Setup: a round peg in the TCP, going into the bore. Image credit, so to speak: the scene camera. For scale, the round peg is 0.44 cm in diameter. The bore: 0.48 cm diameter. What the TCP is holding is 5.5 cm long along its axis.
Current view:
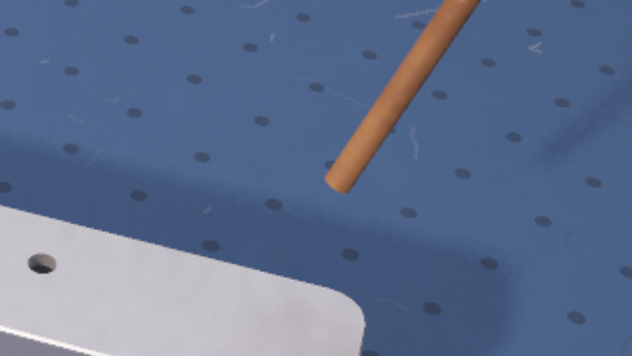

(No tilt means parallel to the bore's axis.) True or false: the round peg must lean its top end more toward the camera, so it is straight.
True
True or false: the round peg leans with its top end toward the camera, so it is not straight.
False
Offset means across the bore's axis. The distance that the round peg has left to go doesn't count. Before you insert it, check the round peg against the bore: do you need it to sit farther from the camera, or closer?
Closer
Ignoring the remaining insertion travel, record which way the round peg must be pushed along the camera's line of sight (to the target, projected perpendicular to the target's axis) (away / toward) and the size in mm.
Toward, 10.8 mm
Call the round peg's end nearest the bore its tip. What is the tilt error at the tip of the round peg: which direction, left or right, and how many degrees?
Left, 20°
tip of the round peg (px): (337, 184)
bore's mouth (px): (42, 263)
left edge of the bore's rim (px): (27, 261)
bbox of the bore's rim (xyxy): [27, 253, 56, 273]
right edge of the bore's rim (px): (56, 266)
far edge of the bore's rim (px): (44, 253)
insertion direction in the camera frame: [-0.06, 0.83, 0.55]
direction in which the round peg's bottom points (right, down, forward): [-0.42, 0.79, 0.45]
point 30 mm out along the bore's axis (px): (55, 117)
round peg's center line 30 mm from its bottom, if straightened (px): (369, 29)
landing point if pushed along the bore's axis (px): (320, 265)
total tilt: 22°
